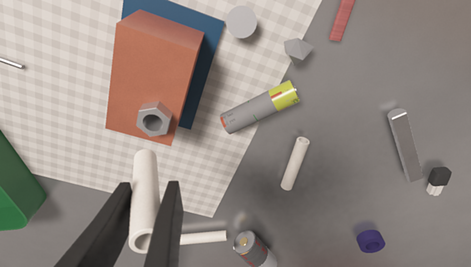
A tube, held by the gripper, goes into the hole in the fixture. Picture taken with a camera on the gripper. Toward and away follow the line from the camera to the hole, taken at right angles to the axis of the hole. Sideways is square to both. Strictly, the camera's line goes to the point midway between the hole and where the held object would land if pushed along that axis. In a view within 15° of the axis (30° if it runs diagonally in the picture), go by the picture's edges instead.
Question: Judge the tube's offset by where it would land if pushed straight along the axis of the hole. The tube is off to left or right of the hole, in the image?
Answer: Right

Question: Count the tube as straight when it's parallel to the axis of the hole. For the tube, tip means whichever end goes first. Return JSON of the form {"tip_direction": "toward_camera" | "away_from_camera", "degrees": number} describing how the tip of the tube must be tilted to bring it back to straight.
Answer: {"tip_direction": "toward_camera", "degrees": 14}

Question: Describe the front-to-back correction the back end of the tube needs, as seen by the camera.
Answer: Leaning away from the camera

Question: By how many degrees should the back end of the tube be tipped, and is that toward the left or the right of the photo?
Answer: 11°, toward the left.

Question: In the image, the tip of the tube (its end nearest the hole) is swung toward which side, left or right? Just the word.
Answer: left

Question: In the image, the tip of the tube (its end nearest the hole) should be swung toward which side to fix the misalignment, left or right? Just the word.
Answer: right
